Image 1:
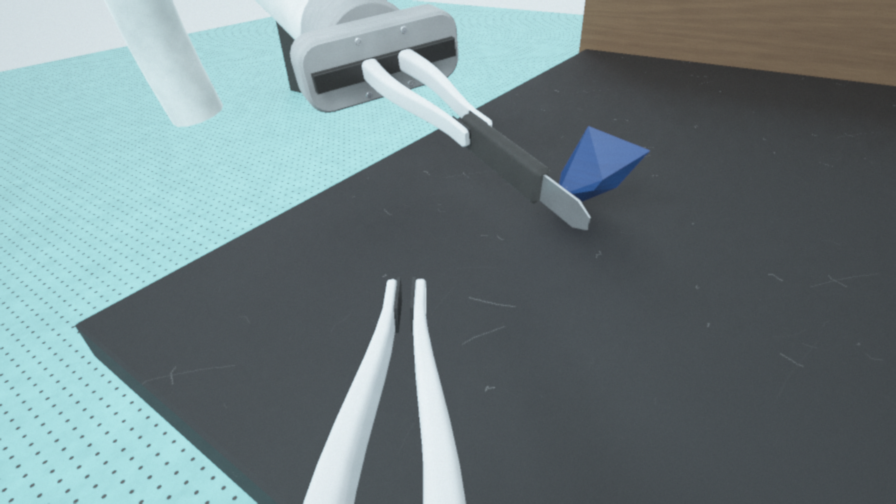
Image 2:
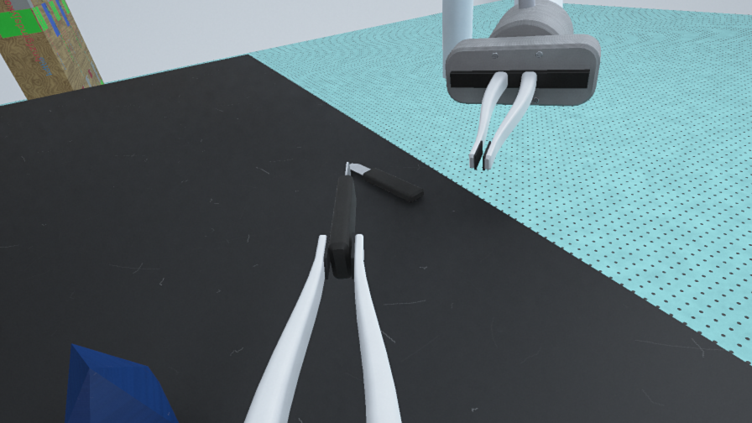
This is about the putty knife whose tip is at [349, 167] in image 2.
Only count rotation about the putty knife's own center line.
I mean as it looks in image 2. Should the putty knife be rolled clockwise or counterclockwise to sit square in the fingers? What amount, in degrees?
Clockwise, 6°
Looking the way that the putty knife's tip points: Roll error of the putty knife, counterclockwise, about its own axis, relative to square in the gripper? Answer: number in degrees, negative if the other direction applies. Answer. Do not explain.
+6
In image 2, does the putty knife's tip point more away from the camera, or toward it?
Away
